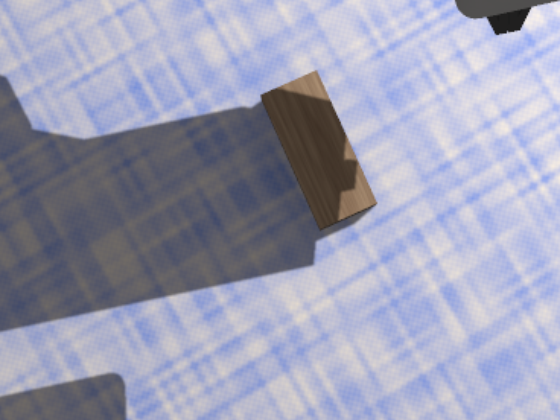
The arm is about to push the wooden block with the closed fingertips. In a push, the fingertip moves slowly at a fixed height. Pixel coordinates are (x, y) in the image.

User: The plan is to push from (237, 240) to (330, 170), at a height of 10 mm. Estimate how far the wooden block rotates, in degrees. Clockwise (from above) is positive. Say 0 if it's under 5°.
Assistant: -29
